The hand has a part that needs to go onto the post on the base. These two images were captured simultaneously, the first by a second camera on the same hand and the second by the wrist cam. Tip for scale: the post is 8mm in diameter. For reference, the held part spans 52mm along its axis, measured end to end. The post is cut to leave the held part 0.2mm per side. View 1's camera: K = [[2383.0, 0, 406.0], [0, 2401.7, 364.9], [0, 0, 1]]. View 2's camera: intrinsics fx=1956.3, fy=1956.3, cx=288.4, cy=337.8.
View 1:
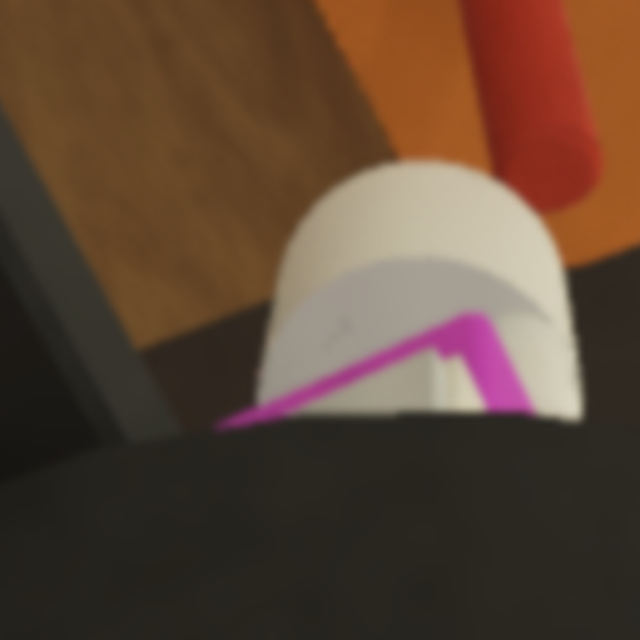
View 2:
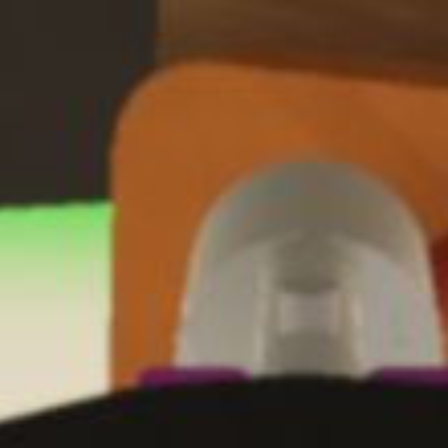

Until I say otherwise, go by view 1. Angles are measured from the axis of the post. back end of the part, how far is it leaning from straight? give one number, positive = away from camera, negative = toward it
-21.7°
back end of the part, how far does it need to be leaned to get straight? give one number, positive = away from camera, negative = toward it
+21.7°
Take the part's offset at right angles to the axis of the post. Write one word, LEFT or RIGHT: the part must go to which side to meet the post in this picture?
RIGHT
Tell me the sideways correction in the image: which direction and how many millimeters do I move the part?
Right, 10.5 mm
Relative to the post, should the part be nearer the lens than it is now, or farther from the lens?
Nearer
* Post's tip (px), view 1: (549, 176)
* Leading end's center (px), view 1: (421, 299)
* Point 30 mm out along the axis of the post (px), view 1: (616, 470)
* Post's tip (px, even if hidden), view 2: (334, 366)
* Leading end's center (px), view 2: (309, 271)
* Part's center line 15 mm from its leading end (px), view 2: (309, 333)
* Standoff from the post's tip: 7.9 mm
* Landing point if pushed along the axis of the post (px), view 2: (342, 251)
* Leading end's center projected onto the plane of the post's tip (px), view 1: (410, 229)
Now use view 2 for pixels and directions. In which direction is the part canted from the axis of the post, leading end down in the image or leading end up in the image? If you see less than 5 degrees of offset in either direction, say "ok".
ok
